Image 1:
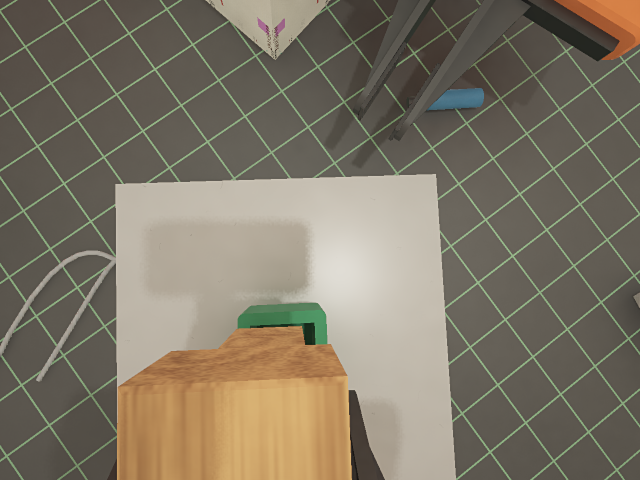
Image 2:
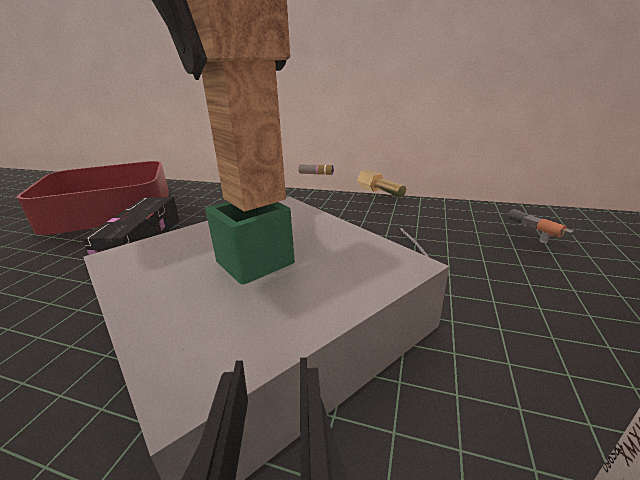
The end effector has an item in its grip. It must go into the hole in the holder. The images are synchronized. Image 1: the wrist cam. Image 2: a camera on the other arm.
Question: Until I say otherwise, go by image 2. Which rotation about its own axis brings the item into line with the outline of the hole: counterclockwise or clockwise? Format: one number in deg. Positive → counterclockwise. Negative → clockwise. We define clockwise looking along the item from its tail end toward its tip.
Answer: 1
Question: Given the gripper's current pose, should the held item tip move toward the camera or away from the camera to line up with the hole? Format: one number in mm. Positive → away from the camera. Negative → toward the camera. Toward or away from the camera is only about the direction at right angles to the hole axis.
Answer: -2
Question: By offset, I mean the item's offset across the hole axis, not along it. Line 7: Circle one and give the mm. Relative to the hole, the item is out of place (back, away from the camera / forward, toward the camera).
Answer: Back, away from the camera, 2 mm
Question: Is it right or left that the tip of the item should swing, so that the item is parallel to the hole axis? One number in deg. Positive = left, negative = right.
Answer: 0
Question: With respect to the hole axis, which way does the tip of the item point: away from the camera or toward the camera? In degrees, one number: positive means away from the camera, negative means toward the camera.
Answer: 1
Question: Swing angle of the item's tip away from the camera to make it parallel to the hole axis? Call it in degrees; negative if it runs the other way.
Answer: -1
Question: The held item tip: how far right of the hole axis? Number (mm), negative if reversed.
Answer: 4
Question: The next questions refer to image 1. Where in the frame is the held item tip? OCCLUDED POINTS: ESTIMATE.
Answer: (270, 360)
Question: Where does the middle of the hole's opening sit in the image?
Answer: (283, 357)
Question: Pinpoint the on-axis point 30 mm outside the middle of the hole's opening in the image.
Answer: (281, 379)
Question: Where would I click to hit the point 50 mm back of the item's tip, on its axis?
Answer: (259, 406)
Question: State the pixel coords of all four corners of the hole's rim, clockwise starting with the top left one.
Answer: (249, 325), (314, 322), (317, 388), (251, 392)
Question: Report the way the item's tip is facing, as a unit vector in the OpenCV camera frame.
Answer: [-0.05, 0.09, 1.00]
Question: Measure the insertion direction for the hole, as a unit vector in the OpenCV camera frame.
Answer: [-0.05, 0.08, 1.00]
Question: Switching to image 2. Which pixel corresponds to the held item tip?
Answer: (254, 198)
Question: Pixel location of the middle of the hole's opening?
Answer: (247, 208)
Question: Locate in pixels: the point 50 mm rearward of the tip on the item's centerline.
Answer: (241, 95)
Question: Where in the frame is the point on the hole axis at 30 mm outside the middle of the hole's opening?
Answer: (239, 150)
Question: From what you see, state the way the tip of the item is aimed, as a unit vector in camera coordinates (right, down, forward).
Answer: [0.03, 0.88, 0.47]
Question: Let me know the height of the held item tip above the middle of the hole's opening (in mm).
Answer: 4 mm
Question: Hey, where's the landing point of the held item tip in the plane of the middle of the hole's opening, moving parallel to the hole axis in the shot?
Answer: (255, 205)
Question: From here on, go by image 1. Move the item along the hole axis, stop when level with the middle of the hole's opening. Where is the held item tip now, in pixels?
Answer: (270, 358)
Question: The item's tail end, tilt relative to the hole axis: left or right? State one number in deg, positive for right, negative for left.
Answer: 0
